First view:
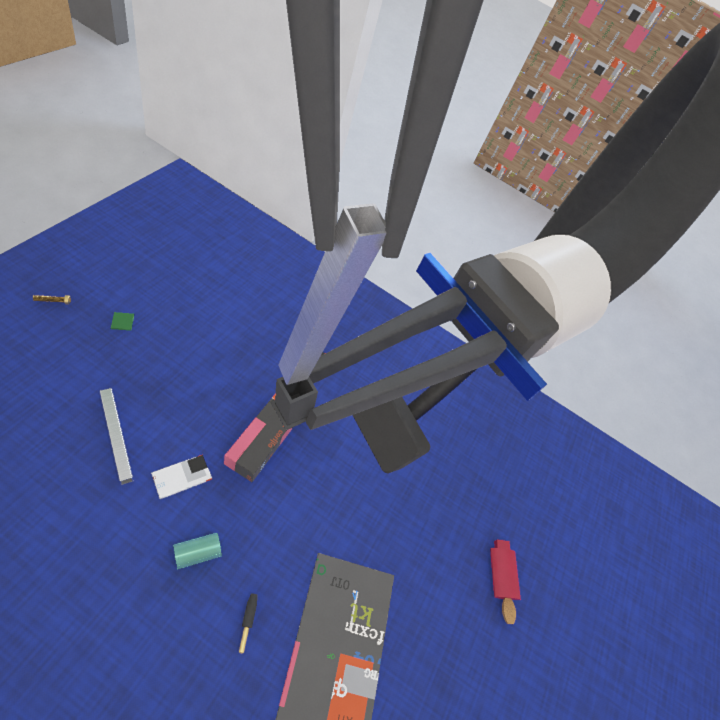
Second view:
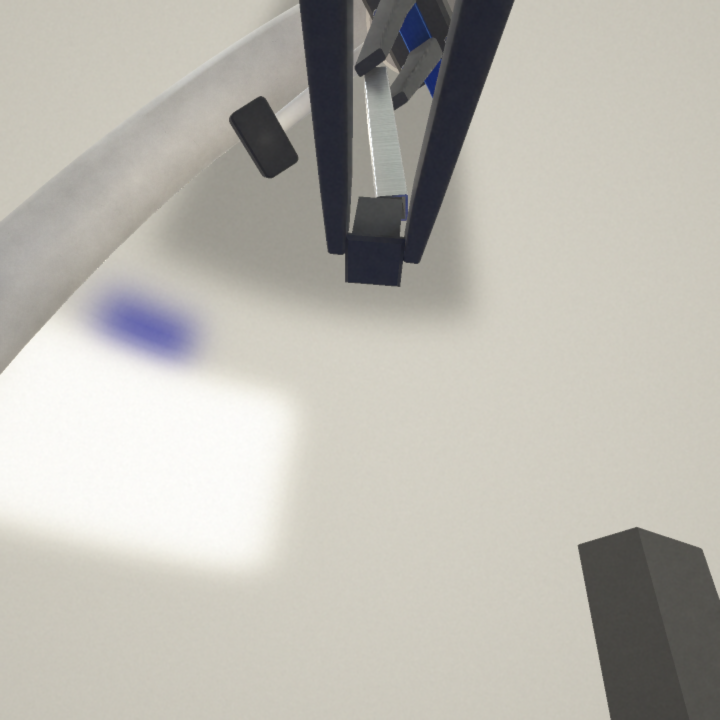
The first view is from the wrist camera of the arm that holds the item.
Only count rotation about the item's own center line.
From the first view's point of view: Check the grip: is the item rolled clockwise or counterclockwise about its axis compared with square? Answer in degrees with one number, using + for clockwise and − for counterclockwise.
-30

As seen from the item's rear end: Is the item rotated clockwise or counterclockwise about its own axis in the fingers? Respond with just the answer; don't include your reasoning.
counterclockwise

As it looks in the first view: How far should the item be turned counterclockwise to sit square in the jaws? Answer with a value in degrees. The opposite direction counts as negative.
-30

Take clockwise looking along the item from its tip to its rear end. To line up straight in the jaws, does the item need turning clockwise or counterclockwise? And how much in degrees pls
30 degrees counterclockwise

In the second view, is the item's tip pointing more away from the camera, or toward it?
toward
